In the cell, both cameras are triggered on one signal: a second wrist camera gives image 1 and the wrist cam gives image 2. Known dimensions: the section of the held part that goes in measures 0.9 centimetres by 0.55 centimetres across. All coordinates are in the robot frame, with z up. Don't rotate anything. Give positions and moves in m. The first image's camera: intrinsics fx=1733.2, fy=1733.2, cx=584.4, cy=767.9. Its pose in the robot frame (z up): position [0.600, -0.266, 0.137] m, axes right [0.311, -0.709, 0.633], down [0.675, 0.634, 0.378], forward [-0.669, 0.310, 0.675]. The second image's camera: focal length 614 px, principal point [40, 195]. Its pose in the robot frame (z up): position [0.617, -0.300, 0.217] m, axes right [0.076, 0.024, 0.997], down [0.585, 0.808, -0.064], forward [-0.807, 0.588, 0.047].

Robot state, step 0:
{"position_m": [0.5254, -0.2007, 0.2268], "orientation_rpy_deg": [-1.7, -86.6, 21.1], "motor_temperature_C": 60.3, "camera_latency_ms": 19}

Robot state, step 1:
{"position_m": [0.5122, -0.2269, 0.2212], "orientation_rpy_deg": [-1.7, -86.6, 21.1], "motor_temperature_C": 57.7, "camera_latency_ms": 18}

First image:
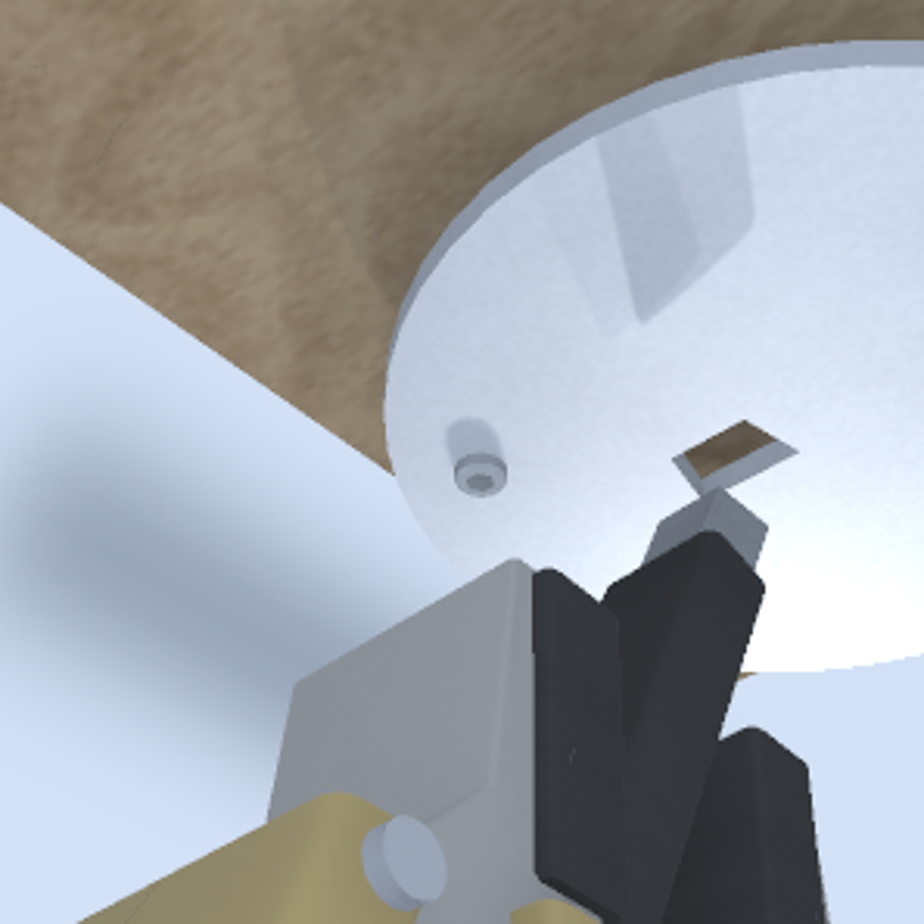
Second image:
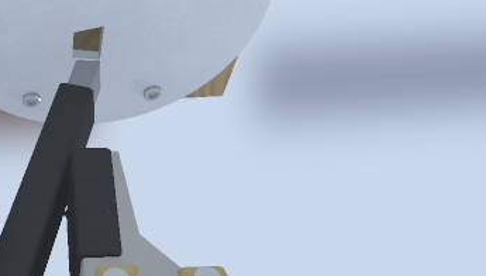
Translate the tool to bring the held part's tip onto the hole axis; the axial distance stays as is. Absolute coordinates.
[0.5131, -0.2291, 0.2215]

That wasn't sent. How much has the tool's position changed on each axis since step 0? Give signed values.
[-0.0132, -0.0262, -0.0056]
